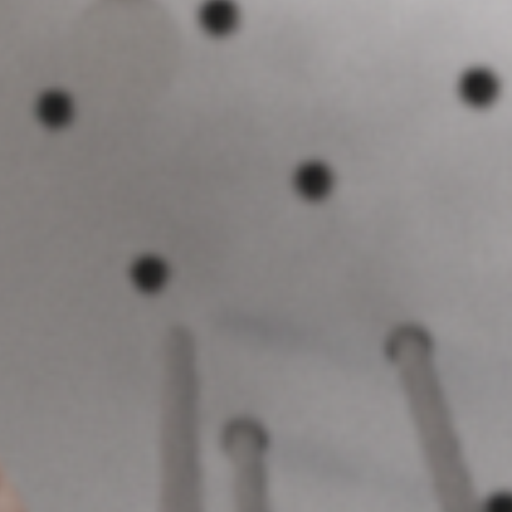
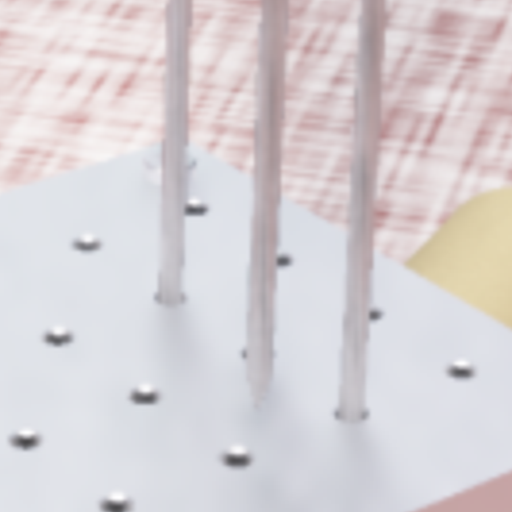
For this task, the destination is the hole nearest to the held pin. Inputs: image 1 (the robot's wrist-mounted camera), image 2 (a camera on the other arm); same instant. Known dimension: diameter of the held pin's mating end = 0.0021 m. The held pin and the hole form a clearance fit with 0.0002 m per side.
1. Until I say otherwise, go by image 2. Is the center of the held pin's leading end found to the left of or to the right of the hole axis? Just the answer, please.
Right
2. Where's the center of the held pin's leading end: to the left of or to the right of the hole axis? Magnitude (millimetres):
Right, 1.4 mm
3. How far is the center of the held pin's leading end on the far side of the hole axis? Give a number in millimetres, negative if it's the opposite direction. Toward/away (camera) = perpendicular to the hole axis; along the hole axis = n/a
1.9
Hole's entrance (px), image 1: (149, 275)
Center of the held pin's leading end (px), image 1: (176, 323)
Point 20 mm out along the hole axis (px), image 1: (153, 399)
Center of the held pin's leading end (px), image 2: (257, 409)
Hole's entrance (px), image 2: (236, 458)
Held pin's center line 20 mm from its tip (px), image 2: (267, 179)
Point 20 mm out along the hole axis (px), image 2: (245, 228)
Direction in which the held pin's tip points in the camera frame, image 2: [-0.03, 0.91, 0.40]
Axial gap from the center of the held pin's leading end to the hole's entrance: 3.3 mm
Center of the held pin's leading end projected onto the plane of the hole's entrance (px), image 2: (255, 446)
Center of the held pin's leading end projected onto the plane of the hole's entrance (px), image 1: (175, 304)
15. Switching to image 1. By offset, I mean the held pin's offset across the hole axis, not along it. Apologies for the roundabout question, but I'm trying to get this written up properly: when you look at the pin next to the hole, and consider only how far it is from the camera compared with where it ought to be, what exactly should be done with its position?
Move it closer to the camera
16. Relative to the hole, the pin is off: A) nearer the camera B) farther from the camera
B
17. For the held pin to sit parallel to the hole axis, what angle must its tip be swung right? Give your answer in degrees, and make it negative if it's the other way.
-1
